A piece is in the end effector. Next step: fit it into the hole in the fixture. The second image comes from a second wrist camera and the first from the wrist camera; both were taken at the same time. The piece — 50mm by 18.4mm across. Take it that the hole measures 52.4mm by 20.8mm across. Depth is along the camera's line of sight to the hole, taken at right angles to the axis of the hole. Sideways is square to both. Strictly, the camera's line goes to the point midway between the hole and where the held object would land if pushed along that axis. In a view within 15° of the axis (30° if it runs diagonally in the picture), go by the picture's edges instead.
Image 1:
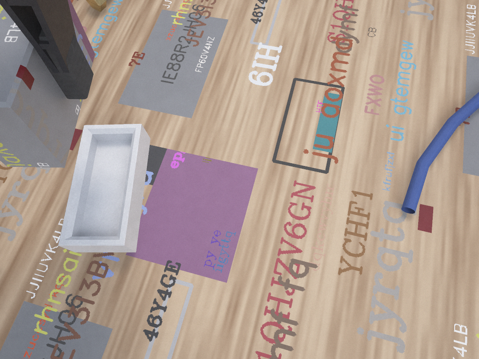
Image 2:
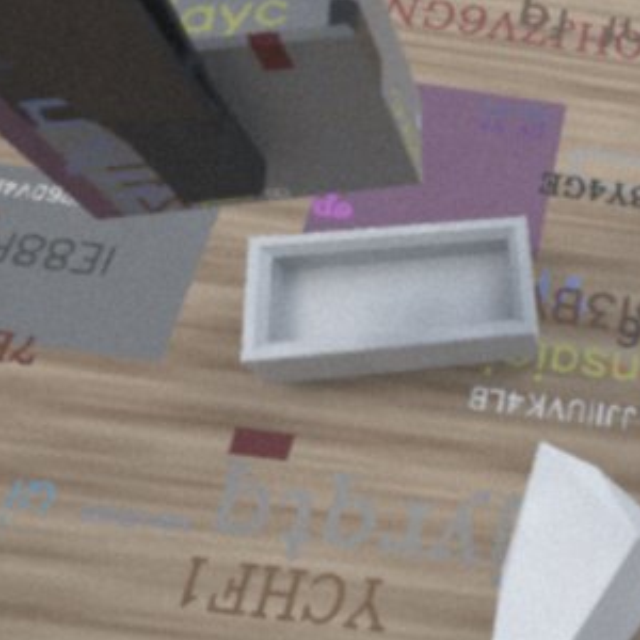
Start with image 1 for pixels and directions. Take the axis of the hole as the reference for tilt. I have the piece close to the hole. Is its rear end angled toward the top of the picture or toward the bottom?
Top
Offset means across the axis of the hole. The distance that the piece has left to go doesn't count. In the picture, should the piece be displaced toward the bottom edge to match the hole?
Yes
